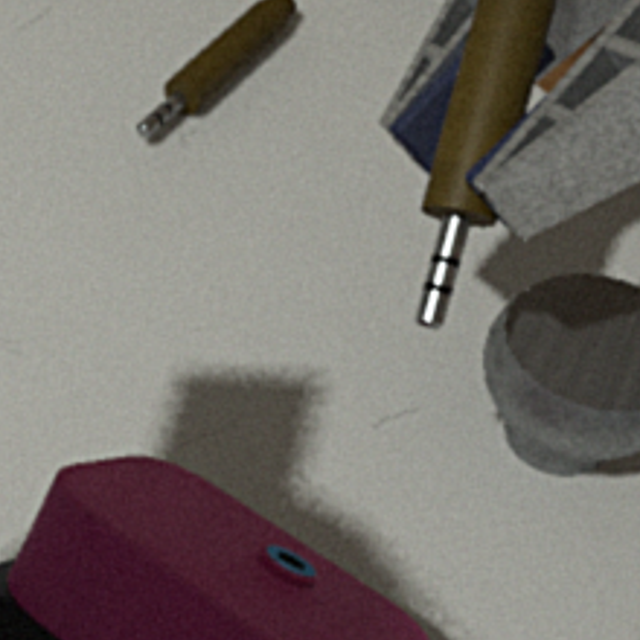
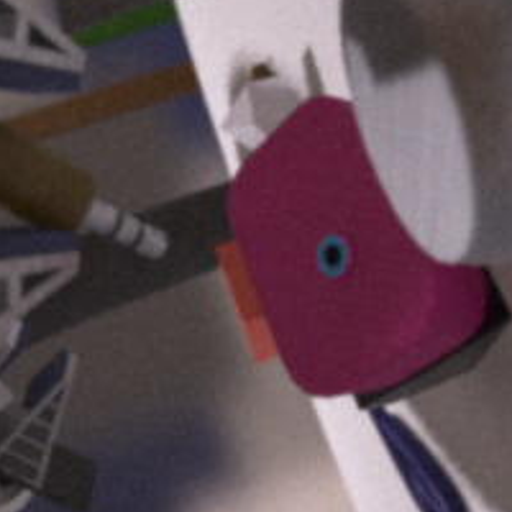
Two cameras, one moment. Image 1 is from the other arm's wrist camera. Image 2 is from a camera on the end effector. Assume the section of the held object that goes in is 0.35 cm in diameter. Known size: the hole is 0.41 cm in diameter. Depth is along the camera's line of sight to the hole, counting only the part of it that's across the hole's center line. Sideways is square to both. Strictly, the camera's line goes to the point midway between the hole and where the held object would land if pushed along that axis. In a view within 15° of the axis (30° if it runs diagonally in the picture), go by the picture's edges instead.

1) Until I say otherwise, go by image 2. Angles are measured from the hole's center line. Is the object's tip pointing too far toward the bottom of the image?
Yes

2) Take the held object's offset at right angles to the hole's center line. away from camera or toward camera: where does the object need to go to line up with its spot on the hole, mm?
away from camera, 1 mm
